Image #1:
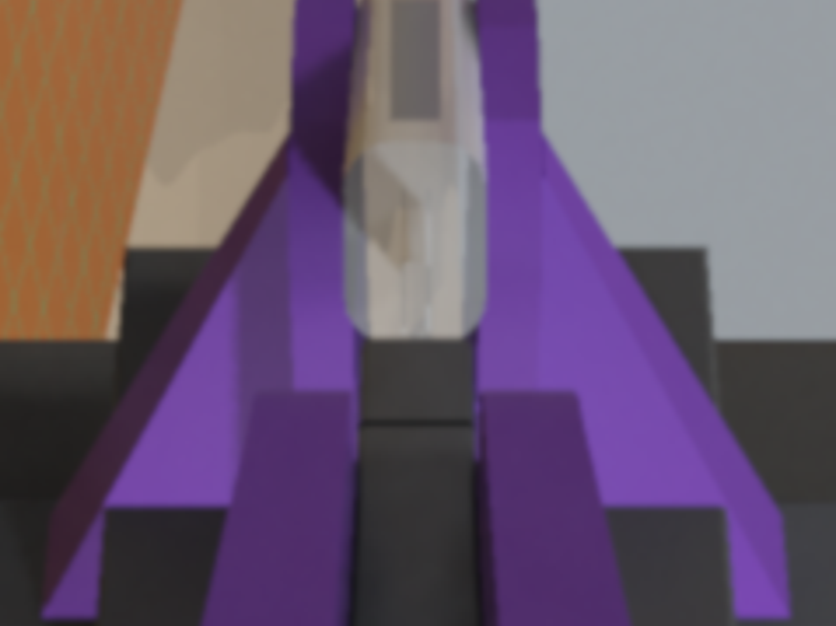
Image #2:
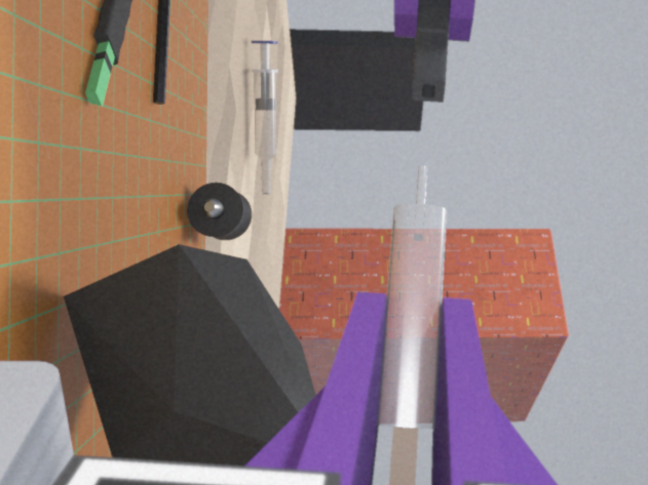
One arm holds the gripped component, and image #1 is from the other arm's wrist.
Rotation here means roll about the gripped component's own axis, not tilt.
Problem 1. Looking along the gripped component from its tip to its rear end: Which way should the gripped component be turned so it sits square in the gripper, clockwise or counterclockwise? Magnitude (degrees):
0°
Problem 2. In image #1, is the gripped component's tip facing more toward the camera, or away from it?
toward
